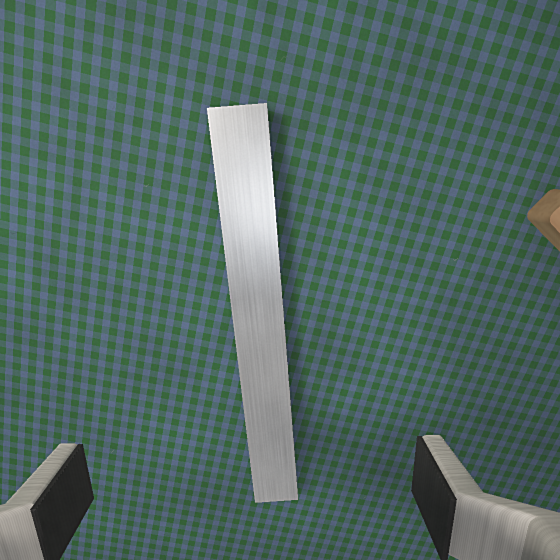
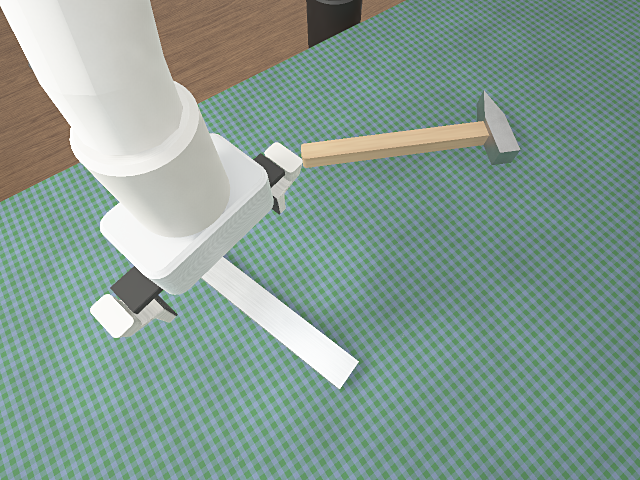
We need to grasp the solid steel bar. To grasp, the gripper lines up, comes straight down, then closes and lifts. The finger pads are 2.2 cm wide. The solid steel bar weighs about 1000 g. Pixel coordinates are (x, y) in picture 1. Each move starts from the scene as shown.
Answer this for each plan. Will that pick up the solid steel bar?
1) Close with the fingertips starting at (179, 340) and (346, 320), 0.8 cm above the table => Yes
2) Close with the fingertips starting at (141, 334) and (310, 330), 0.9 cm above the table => Yes
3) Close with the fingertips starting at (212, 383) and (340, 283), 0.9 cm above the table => No
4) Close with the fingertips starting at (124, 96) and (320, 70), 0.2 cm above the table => No
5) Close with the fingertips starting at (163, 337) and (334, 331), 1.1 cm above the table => Yes
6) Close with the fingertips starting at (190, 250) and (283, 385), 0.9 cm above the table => No
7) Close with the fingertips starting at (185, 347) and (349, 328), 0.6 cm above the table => Yes
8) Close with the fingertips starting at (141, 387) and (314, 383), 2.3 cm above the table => No
